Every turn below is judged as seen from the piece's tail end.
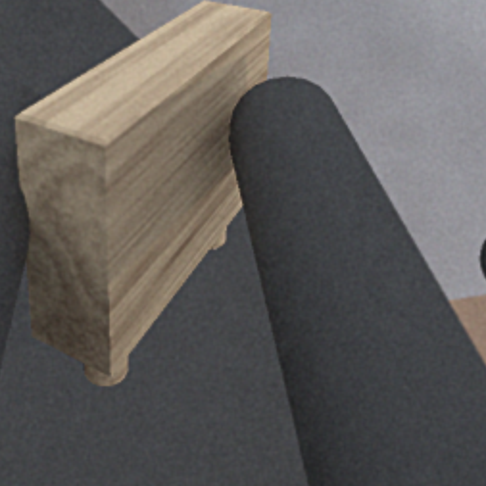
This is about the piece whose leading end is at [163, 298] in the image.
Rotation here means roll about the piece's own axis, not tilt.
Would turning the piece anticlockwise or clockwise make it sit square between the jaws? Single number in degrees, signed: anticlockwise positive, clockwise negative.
31

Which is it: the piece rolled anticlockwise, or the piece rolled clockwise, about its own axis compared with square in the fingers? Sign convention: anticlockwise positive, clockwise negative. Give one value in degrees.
-31
